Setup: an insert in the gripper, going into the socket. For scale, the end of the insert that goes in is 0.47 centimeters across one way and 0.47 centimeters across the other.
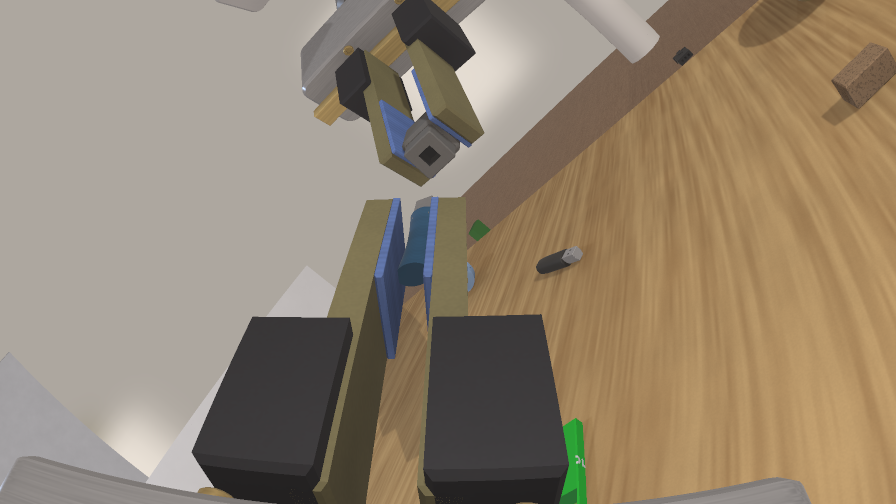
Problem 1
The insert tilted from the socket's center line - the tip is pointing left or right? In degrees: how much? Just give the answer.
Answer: Right, 3°
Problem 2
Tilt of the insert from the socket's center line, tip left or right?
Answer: Right
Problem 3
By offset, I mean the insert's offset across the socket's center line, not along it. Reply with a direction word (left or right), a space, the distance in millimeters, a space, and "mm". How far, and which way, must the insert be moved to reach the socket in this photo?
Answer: left 1.5 mm
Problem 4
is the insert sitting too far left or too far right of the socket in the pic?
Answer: too far right
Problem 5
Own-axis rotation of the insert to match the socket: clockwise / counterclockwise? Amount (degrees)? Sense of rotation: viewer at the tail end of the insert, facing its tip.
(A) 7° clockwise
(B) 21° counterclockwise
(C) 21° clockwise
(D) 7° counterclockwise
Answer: B
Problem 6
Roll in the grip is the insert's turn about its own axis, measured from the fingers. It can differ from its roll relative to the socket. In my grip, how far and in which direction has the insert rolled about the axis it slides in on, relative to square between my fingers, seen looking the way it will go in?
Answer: 22° counterclockwise
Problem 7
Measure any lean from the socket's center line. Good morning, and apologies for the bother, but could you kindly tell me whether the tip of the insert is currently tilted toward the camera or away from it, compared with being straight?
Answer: Toward
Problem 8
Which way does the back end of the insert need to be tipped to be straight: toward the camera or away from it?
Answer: The back end needs to be tipped toward the camera.
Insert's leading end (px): (428, 204)
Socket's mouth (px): (429, 155)
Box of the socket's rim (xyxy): [418, 145, 441, 166]
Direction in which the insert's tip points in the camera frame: [0.06, -0.57, 0.82]
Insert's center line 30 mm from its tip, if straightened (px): (420, 267)
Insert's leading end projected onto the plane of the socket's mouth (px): (434, 155)
